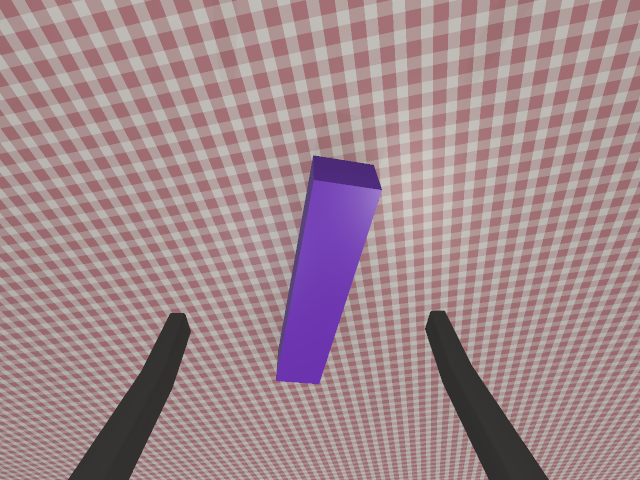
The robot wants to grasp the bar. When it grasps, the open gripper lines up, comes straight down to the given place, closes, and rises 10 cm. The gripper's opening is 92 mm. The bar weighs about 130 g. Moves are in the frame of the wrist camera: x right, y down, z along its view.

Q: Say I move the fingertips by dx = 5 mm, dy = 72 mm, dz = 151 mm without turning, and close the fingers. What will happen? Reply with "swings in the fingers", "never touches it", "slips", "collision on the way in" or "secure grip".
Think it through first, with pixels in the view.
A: Open fingertips: (263, 368) and (377, 366)
Their height above the table: 7 mm
Way in: clear.
Between the pads: nothing. They close 3 mm to the side of it.
Answer: never touches it

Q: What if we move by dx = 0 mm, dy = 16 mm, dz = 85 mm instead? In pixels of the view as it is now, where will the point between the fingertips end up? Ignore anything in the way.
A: (313, 315)

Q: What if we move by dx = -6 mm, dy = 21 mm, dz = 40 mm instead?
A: (298, 345)

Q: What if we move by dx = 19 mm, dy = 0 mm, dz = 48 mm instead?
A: (347, 300)

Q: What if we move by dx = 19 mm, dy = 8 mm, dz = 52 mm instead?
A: (347, 314)
